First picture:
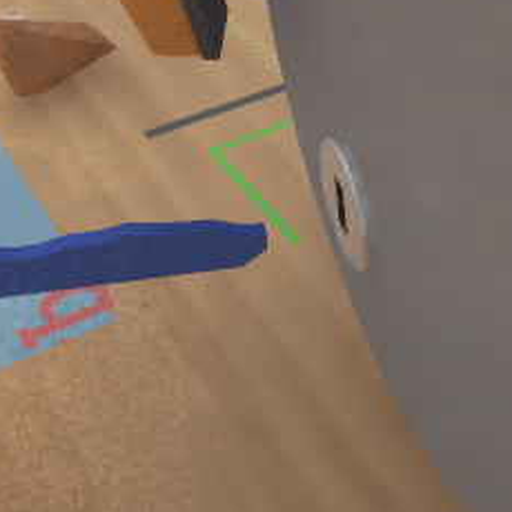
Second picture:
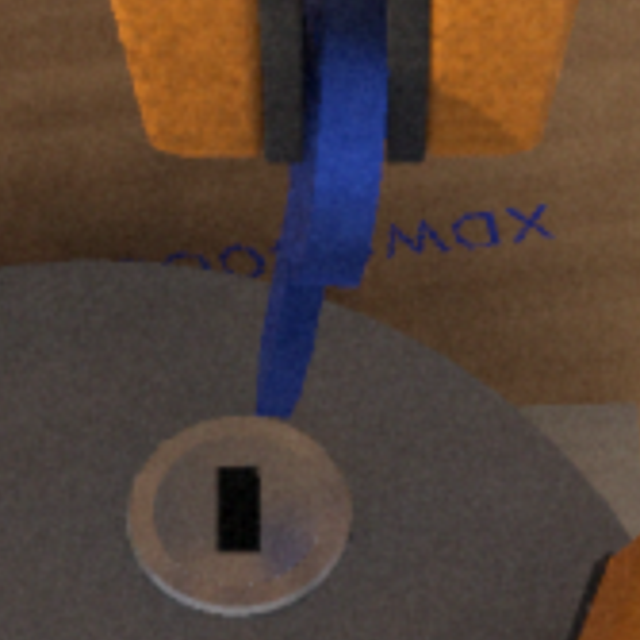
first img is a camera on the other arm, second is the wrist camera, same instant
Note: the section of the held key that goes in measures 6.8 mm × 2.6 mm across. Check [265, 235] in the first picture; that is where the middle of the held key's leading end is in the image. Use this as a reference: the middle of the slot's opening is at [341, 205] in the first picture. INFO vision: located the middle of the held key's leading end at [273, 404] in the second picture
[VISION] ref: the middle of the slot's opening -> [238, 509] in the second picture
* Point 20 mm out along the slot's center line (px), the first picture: [177, 251]
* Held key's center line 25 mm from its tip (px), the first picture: [48, 261]
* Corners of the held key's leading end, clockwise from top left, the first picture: [263, 222], [267, 235], [267, 248], [263, 235]
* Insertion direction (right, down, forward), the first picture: [0.90, -0.24, 0.36]
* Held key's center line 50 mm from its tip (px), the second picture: [350, 34]
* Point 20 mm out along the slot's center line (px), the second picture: [229, 367]
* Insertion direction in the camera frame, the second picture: [0.00, 0.55, 0.83]
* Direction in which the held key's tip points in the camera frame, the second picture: [-0.11, 0.45, 0.88]
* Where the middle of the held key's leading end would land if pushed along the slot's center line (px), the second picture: [276, 466]
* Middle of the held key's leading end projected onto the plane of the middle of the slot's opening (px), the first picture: [336, 215]
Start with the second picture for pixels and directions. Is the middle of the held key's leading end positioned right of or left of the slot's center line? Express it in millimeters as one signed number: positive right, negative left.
+3
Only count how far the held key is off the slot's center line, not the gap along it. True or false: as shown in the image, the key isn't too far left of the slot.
True
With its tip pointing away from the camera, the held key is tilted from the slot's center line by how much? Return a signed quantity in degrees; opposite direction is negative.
+7
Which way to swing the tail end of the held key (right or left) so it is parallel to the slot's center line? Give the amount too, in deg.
Left, 6°
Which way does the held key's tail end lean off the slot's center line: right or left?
Right
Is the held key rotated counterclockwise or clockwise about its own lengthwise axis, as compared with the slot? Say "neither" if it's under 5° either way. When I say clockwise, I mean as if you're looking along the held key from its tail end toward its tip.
neither
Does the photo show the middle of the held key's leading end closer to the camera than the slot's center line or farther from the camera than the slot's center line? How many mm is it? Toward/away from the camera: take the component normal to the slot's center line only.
Farther, 3 mm
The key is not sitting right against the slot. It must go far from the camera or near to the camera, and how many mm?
Near to the camera, by 3 mm.
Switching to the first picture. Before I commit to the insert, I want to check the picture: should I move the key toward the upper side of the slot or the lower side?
Move it toward the upper side in the picture.
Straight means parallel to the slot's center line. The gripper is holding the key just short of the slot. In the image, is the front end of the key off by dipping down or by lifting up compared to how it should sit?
down
